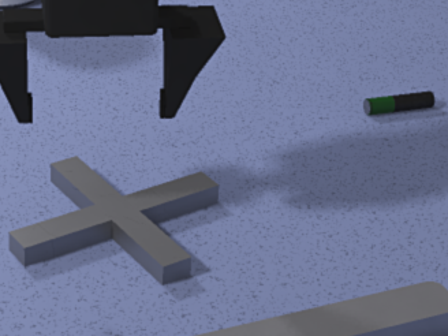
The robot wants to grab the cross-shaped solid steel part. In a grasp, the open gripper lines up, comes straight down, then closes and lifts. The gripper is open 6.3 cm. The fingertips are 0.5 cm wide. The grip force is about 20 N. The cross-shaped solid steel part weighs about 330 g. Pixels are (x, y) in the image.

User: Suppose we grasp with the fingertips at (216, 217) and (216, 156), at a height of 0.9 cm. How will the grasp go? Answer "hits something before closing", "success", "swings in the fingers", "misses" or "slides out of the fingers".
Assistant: slides out of the fingers
